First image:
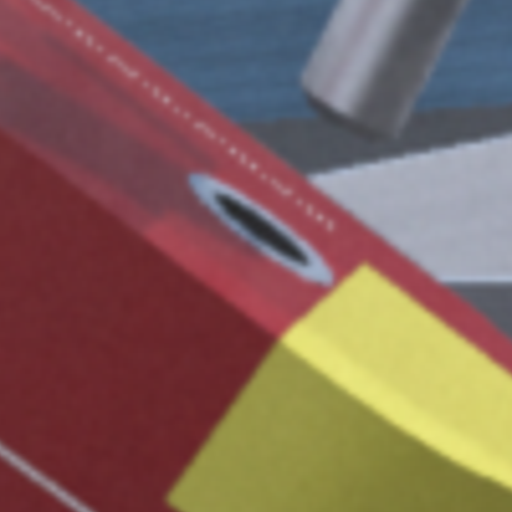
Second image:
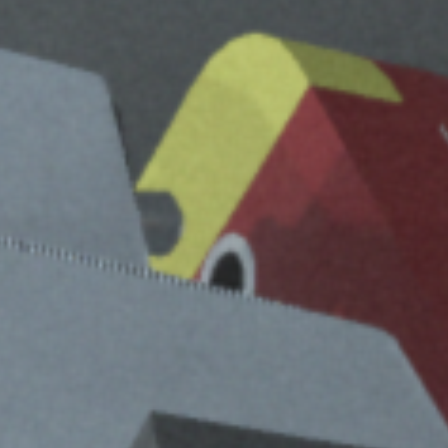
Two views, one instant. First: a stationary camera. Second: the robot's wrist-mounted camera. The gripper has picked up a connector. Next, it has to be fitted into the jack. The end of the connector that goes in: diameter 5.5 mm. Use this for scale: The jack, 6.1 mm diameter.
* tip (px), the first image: (341, 123)
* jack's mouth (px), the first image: (261, 229)
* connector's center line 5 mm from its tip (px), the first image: (386, 34)
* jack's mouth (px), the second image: (226, 285)
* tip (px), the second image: (171, 223)
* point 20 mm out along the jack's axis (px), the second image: (12, 256)
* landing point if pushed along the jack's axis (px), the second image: (253, 235)
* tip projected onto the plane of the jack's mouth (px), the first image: (253, 249)

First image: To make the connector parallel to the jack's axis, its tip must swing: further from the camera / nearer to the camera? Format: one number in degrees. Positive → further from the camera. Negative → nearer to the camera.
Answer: 2.4

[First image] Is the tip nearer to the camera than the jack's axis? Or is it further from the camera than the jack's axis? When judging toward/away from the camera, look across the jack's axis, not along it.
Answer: nearer
